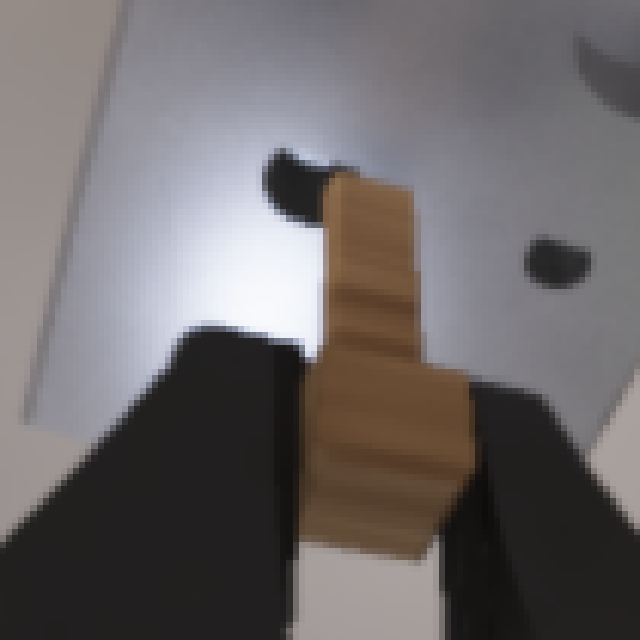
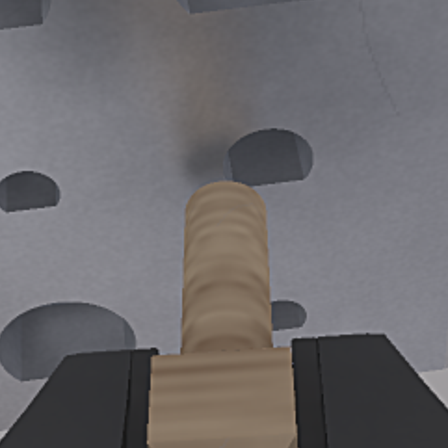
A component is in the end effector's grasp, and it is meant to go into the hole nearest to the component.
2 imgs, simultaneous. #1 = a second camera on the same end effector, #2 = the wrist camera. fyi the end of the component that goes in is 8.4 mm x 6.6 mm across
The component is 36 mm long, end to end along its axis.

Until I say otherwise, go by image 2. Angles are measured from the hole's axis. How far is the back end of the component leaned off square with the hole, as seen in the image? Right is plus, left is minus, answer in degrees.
-5°
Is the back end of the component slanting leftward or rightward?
It slants leftward.
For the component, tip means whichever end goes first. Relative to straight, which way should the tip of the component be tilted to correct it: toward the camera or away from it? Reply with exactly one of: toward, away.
toward
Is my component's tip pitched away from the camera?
Yes.
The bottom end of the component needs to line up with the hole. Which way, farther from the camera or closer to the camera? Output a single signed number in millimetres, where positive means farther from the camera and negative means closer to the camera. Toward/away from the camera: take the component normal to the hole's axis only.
-2
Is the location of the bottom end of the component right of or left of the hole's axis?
left
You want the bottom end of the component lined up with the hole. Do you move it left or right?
right
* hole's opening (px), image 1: [312, 184]
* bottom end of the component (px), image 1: [369, 200]
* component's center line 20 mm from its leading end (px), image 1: [371, 358]
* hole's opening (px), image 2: [268, 163]
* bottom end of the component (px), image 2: [225, 213]
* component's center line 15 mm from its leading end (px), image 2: [226, 314]
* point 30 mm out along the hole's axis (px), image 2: [315, 393]
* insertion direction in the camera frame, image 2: [-0.12, -0.69, 0.72]
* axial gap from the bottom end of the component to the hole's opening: 4 mm
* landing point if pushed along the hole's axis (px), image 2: [221, 187]
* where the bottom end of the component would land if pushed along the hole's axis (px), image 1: [371, 178]
